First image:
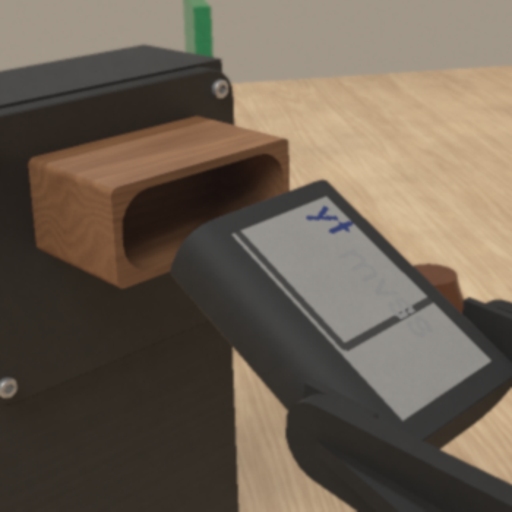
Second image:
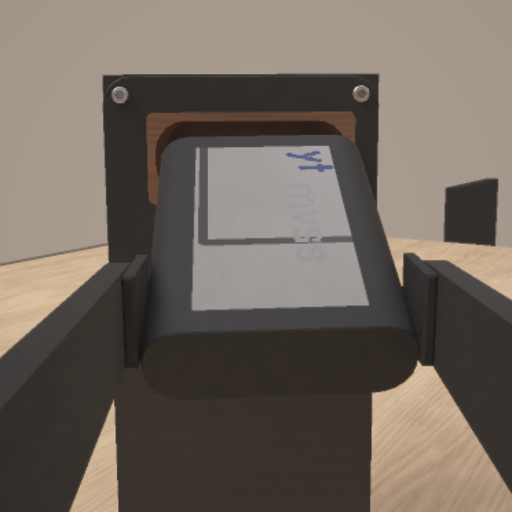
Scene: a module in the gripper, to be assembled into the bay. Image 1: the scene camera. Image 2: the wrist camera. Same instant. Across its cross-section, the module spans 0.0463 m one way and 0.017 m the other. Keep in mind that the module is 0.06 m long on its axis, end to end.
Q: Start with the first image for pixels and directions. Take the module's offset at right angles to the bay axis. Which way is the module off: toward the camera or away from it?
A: Away from the camera, 2.6 mm.
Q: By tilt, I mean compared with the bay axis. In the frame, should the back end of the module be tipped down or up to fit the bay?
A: up
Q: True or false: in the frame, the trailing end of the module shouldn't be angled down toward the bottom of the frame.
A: True
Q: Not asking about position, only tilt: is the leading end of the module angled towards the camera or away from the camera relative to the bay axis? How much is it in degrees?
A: Towards, 18 degrees
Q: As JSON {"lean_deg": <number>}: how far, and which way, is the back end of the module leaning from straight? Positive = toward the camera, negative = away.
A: {"lean_deg": -18}
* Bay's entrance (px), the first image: (208, 209)
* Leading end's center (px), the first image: (252, 226)
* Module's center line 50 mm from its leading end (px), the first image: (413, 397)
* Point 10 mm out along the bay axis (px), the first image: (238, 219)
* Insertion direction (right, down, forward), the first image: [-0.67, -0.20, 0.71]
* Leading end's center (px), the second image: (260, 166)
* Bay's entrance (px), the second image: (251, 158)
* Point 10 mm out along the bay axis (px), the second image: (251, 159)
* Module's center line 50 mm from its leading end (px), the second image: (277, 323)
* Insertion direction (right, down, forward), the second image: [-0.01, -0.15, 0.99]
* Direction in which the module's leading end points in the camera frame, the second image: [-0.05, -0.63, 0.78]
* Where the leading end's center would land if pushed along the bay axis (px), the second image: (259, 164)
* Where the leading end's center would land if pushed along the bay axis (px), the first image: (215, 213)
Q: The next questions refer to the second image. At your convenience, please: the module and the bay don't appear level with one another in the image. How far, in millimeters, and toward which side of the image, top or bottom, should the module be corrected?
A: Toward the top, 1.5 mm
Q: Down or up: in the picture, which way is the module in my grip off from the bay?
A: down
